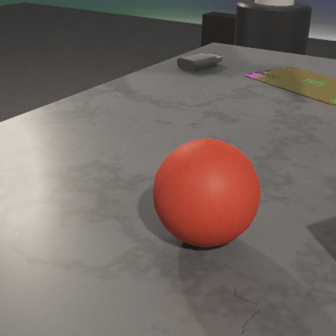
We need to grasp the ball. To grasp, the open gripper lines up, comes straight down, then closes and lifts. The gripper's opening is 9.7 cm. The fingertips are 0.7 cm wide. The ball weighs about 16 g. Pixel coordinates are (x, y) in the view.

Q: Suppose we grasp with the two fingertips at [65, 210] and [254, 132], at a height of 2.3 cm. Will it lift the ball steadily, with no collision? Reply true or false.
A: false
